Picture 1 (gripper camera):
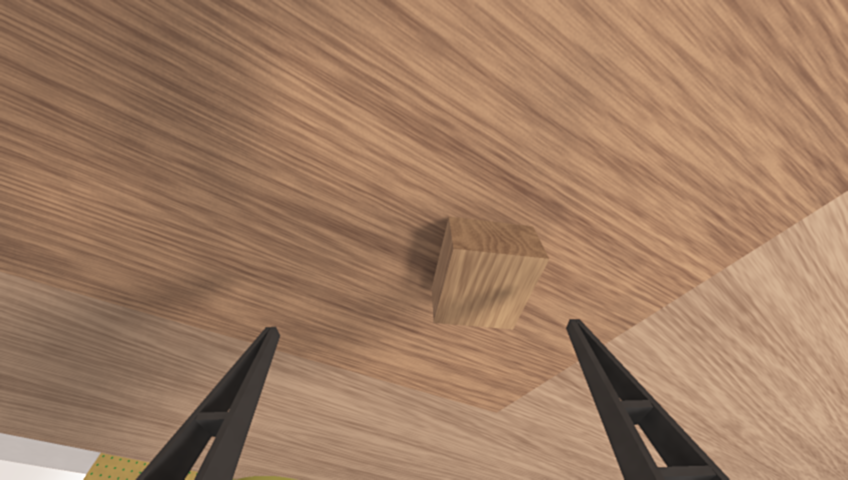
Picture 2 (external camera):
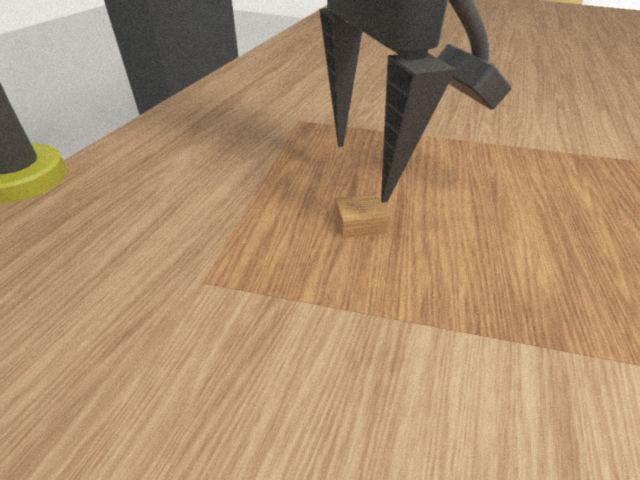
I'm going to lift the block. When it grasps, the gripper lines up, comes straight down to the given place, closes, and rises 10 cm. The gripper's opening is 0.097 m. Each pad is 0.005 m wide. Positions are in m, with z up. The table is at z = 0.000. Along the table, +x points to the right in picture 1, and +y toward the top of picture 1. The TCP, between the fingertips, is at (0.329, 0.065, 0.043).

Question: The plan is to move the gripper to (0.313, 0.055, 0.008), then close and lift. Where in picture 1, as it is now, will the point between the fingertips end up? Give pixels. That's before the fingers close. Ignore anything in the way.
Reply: (384, 275)

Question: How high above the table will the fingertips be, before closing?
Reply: 0.008 m

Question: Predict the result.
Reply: A finger hits the block on the way in.

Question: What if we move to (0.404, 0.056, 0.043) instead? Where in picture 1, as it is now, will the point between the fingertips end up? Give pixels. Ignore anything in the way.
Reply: (633, 338)

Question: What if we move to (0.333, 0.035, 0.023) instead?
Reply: (430, 331)

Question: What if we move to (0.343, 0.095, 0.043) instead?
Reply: (471, 258)

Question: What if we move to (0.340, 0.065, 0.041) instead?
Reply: (453, 323)

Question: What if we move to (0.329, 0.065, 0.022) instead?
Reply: (422, 283)

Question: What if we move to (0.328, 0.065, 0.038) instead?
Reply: (418, 316)

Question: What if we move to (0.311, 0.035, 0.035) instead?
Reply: (378, 357)
